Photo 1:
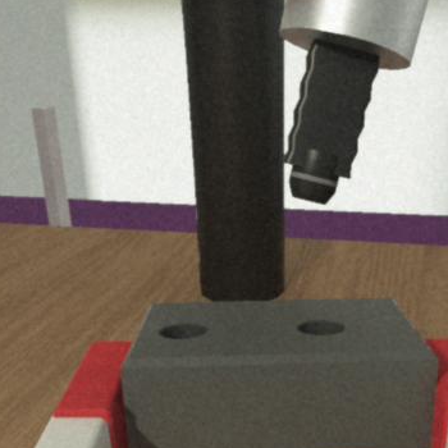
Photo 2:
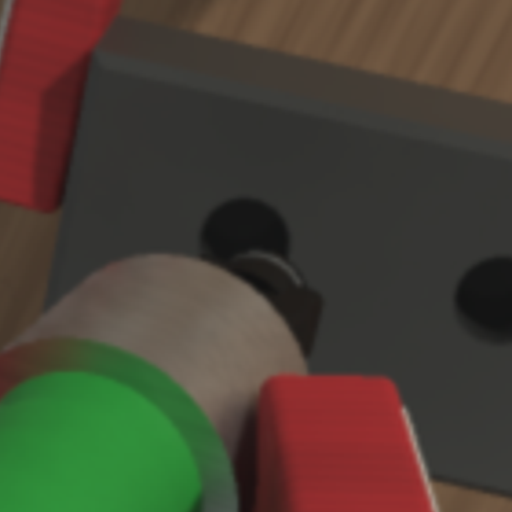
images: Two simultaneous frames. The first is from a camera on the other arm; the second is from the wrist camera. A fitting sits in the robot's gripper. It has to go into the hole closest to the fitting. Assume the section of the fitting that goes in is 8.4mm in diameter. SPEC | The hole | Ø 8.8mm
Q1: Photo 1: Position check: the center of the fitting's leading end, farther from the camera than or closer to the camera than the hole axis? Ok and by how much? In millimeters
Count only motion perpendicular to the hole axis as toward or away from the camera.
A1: Closer, 4.2 mm
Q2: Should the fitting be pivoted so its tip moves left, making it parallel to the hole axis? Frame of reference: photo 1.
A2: No
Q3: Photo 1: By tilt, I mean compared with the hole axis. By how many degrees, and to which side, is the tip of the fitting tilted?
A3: 14° to the left
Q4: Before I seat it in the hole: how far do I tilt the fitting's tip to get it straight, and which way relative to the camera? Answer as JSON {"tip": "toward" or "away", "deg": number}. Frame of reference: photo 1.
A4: {"tip": "away", "deg": 7}
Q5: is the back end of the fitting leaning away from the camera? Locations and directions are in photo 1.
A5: yes
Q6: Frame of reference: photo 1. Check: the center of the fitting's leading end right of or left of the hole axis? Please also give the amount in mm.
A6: Left, 2.4 mm
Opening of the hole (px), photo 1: [320, 327]
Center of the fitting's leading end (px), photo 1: [308, 201]
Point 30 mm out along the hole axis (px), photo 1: [322, 164]
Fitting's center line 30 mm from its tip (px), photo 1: [353, 15]
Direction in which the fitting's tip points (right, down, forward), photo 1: [-0.23, 0.94, 0.26]
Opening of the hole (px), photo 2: [244, 243]
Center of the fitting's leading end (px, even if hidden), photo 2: [270, 287]
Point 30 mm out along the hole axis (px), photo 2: [225, 342]
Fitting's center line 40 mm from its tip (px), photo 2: [100, 471]
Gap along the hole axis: 24.3 mm
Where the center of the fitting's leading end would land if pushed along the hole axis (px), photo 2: [280, 211]
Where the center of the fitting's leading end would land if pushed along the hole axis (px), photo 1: [308, 334]
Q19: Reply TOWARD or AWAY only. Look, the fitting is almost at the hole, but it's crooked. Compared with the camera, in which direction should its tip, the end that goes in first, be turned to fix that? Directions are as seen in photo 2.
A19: AWAY
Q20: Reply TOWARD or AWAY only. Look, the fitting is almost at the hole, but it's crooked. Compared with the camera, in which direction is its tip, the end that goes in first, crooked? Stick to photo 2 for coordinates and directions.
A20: TOWARD
